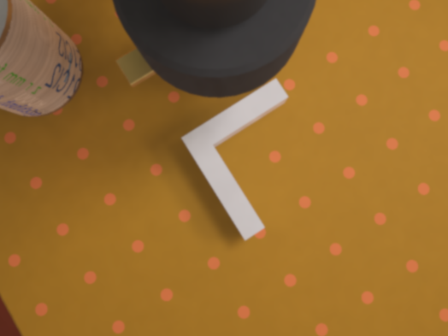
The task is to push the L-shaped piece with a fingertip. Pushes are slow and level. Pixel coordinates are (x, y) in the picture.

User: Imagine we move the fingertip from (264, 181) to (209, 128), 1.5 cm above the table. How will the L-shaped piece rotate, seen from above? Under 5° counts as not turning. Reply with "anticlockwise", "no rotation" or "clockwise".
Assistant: no rotation
